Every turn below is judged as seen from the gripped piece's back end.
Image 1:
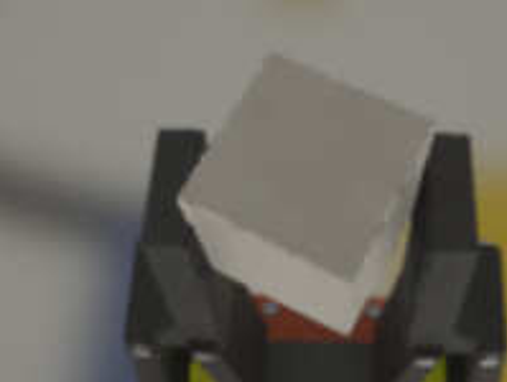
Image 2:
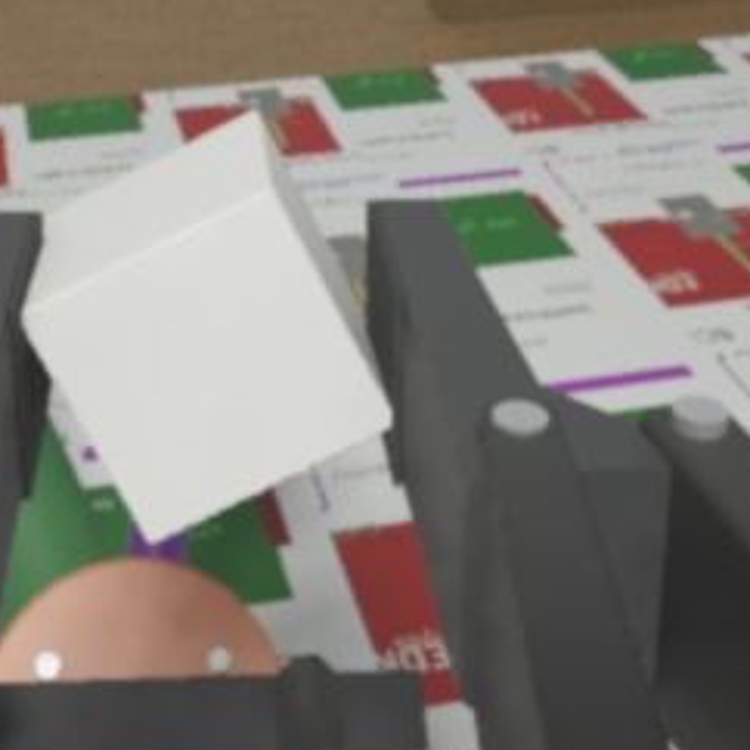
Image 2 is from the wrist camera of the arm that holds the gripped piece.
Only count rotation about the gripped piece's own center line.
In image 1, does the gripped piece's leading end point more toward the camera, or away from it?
toward
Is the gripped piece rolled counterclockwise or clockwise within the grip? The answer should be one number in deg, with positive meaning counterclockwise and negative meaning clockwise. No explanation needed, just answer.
25.9
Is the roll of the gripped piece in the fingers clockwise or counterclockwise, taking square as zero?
counterclockwise
